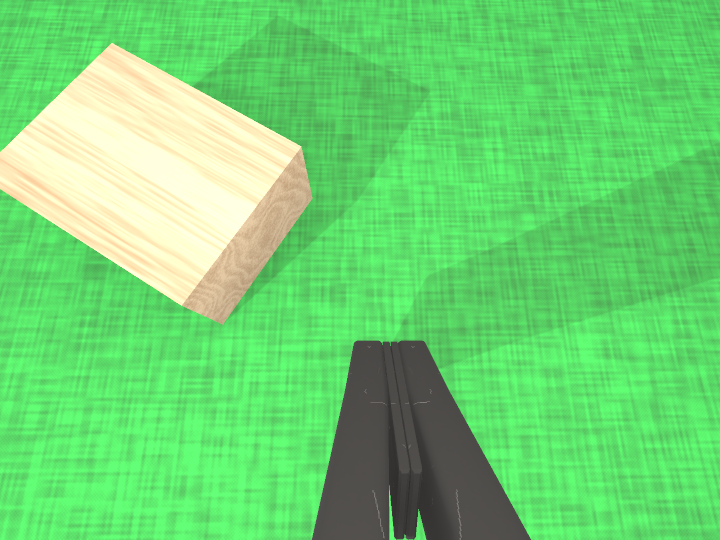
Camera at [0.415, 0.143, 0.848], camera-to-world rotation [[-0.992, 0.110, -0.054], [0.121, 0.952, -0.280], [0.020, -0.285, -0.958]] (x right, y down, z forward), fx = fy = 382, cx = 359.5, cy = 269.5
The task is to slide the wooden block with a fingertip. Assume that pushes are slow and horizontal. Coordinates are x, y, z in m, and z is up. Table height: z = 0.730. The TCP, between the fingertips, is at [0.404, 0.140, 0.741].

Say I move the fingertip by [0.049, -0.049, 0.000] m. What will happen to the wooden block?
It slides along with almost no turn.

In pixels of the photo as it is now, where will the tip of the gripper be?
[203, 220]

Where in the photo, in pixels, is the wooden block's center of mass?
[169, 188]

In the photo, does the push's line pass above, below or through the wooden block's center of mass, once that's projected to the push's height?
Through it

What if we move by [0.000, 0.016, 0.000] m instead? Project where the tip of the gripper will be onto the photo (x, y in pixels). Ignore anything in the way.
[397, 431]
